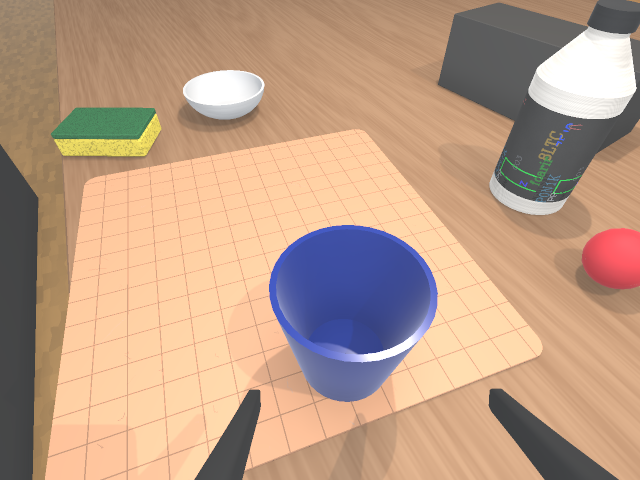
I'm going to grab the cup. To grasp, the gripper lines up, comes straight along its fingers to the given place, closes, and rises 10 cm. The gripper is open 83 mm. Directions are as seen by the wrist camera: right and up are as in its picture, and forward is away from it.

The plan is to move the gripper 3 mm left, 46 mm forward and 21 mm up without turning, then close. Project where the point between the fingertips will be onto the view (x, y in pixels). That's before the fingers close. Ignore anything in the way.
(354, 315)

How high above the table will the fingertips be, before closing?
72 mm

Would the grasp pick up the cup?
Yes.

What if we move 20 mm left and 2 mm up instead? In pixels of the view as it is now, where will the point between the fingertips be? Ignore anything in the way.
(319, 391)

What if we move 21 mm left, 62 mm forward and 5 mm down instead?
(318, 357)
